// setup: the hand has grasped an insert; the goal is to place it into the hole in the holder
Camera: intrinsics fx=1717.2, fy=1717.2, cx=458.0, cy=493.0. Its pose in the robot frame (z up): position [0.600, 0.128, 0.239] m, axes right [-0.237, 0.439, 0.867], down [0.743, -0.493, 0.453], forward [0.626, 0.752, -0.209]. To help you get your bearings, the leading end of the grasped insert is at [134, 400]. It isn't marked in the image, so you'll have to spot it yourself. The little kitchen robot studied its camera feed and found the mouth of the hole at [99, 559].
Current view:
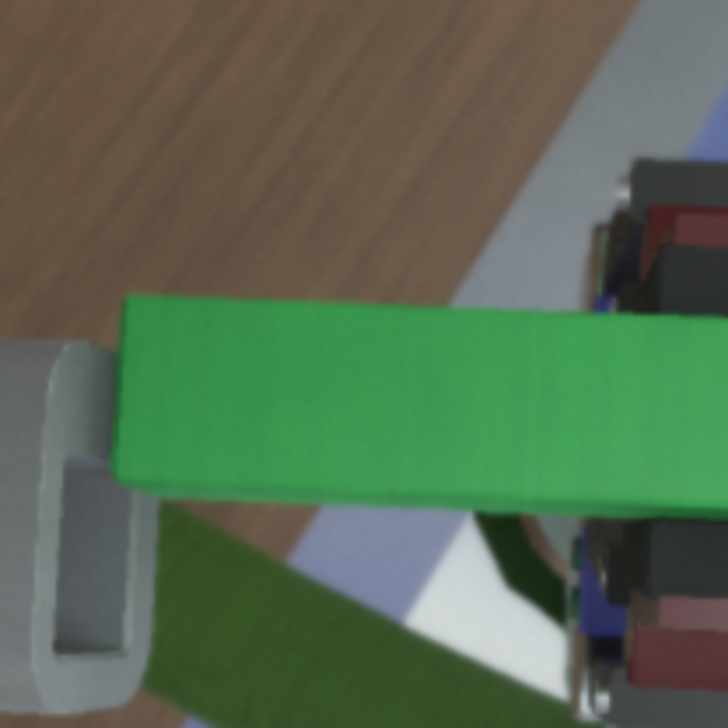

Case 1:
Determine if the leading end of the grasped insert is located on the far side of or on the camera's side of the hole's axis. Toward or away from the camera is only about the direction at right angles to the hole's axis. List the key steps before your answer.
Tip at [134, 400], hole at [99, 559]
Gap along the axis ≈ 1.4 mm
Pushed straight in, it lands at [121, 399]
Its miss has a component of 16.3 px away from the camera
Scale that way ≈ 3.95 px/mm
Offset = 16.3 / 3.95 = 4.1 mm
=> far side

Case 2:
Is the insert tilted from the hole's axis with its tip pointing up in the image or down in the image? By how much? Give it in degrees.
up, 1 deg

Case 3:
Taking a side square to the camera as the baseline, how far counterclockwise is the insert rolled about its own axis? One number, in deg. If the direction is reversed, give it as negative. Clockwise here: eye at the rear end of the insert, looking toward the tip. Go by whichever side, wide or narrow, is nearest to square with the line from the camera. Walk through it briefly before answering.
Across its tip, its midline runs from [129, 481] to [139, 318]
Square to the camera, that would run from [131, 482] to [137, 317]
So it's rolled about 8° clockwise
=> -8

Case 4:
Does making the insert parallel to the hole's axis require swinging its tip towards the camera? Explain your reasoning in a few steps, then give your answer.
If it were straight, the insert would be seen about 69° from end-on
It's seen about 77° from end-on
Its rear end leans 77 - 69 = 8° away from the camera, so its tip points towards the camera
=> no

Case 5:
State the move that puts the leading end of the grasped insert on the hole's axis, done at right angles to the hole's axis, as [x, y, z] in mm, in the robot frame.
[9.3, -11.3, 6.8]

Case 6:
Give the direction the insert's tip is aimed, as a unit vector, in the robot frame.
[0.23, -0.39, -0.89]

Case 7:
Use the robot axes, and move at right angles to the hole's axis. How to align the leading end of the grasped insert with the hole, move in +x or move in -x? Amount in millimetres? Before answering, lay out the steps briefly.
Move down in the image ≈ 15.6 mm, along [0.75, -0.51, 0.42]
Move away from the camera ≈ -4.1 mm, along [0.57, 0.82, -0.04]
x: 15.6 × 0.75 + -4.1 × 0.57 = 9.4 mm
=> +x, 9.4 mm

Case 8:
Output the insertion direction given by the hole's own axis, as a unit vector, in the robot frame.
[0.32, -0.28, -0.91]
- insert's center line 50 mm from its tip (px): [645, 421]
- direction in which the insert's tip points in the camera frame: [-1.00, -0.04, 0.04]
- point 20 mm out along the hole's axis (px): [300, 568]
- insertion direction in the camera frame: [-0.98, -0.03, 0.18]
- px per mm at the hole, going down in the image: 10.4
